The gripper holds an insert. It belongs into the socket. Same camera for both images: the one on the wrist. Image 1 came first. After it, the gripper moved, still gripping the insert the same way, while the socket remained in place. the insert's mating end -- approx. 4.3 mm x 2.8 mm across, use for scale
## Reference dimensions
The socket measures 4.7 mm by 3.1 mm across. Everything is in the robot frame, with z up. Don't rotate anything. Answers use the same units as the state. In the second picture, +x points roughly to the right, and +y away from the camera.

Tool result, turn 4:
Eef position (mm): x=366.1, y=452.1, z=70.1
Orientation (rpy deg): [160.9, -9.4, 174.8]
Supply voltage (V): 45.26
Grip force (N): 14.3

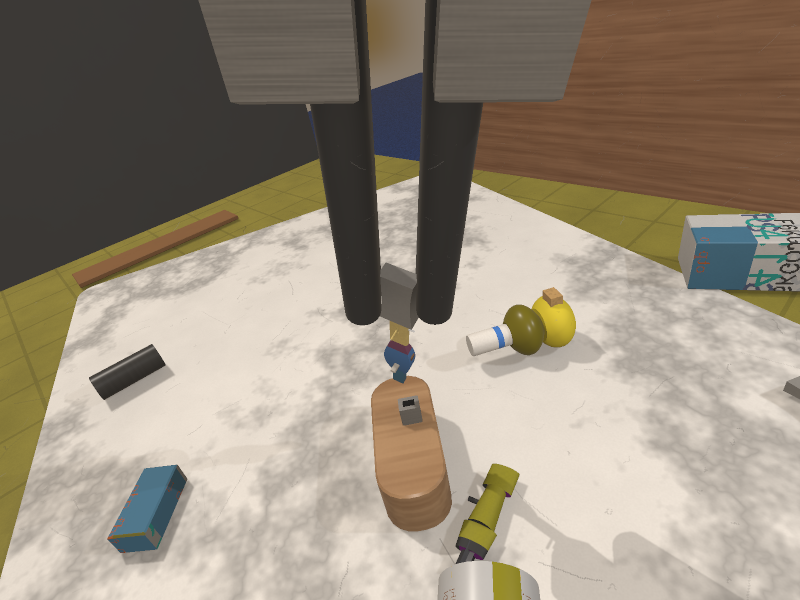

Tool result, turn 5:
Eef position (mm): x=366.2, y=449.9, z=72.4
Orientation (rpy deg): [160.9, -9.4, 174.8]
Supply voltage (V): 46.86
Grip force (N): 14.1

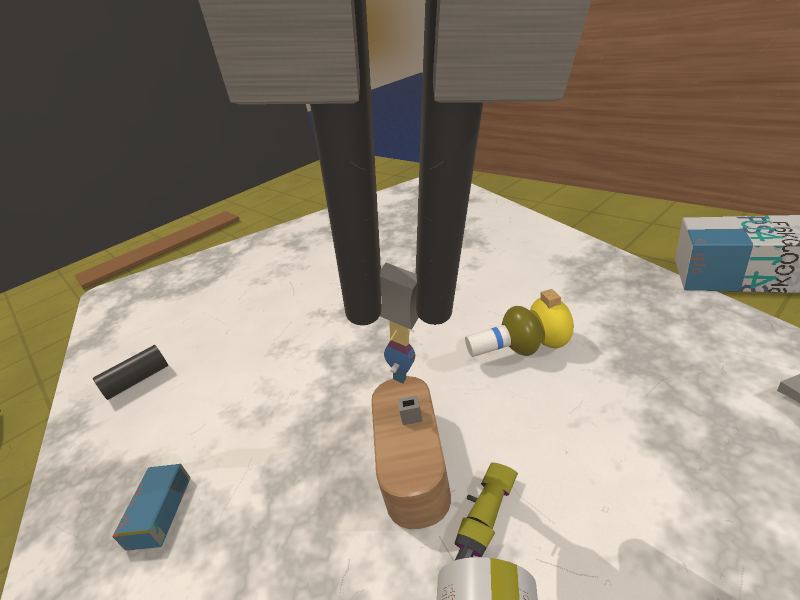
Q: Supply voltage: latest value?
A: 46.86 V

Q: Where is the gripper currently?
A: x=366.2, y=449.9, z=72.4

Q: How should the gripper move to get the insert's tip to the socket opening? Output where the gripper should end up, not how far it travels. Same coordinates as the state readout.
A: x=367.4, y=448.8, z=59.7

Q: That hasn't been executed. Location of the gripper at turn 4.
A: x=366.1, y=452.1, z=70.1
